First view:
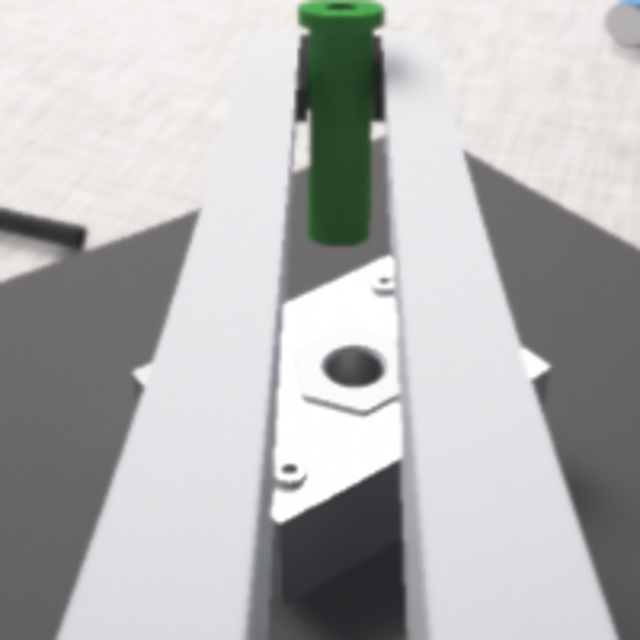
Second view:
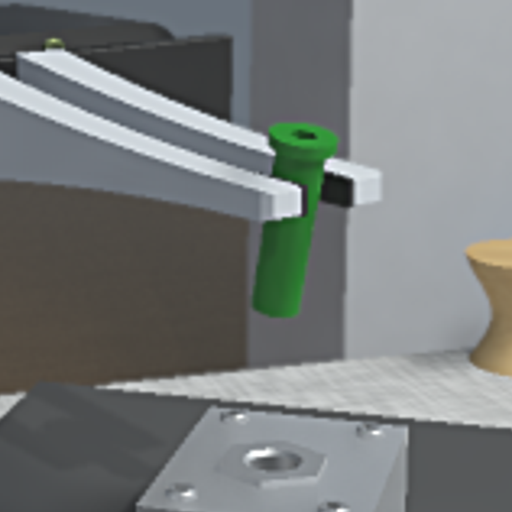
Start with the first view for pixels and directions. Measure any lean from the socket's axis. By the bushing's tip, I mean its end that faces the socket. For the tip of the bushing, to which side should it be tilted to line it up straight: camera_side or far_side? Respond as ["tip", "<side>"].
["tip", "far_side"]
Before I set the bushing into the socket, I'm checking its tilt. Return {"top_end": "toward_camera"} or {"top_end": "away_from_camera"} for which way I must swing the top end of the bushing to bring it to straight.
{"top_end": "toward_camera"}
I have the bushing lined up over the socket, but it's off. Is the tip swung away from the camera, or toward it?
Toward the camera.
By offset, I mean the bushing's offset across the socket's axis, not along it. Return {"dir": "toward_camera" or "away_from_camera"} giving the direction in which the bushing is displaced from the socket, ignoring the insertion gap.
{"dir": "toward_camera"}
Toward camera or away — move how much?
3 mm away from the camera.
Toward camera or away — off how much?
3 mm toward the camera.
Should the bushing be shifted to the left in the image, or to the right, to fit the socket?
It should be shifted to the right.
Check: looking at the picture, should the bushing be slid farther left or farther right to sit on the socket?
Farther right
